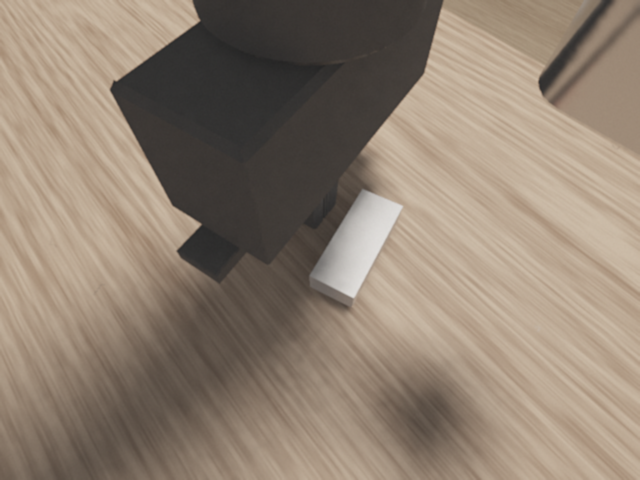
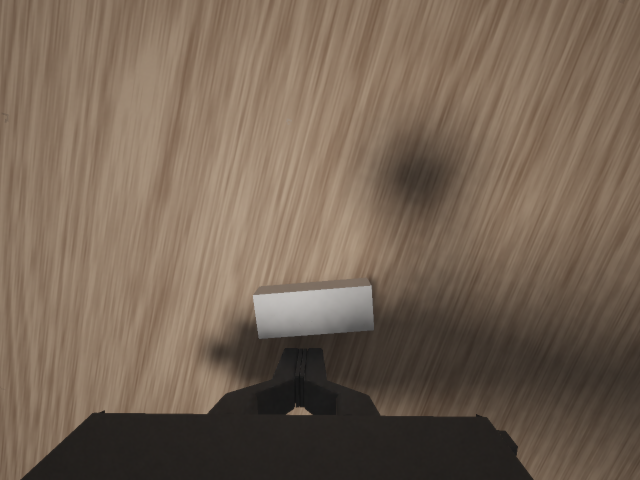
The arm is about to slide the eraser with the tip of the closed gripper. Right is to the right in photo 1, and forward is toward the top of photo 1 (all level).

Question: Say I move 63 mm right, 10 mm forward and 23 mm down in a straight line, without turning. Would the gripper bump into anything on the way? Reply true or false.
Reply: true
